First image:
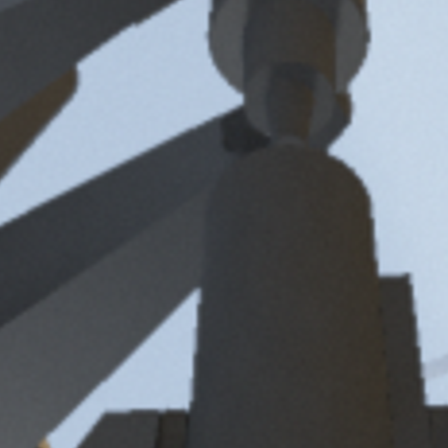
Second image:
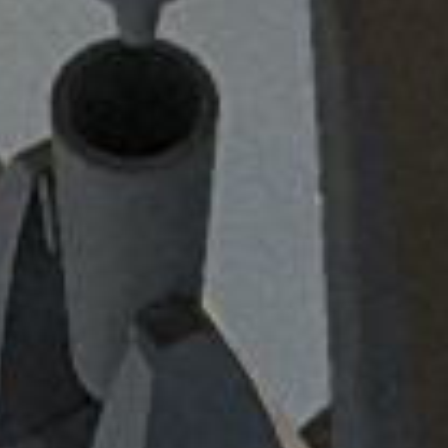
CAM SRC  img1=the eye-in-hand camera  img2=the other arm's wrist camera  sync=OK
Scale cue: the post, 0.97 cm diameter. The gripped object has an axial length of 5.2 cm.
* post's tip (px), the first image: x=289, y=149
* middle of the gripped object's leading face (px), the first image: x=289, y=213
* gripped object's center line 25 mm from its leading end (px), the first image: x=290, y=430
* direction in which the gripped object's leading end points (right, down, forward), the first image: [0.00, -0.67, 0.74]
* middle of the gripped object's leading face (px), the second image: x=134, y=101
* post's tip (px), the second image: x=137, y=30
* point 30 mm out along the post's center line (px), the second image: x=137, y=220
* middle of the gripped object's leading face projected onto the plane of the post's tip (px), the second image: x=133, y=32
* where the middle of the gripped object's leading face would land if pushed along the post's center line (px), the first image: x=289, y=152
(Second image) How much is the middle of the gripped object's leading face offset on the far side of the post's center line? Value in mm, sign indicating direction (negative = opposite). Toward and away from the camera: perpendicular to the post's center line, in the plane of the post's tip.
-0.2
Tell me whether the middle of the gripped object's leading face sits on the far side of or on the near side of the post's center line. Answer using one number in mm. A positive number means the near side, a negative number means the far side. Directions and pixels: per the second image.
+0.2
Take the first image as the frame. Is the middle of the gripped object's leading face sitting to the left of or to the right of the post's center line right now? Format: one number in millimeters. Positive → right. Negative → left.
0.0
